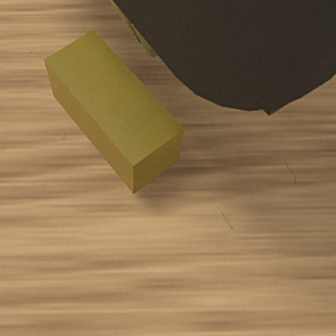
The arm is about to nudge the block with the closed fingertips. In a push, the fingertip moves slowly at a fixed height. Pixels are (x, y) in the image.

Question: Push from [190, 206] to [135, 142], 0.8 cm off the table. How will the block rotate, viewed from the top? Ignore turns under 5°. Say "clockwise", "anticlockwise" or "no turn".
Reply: no turn
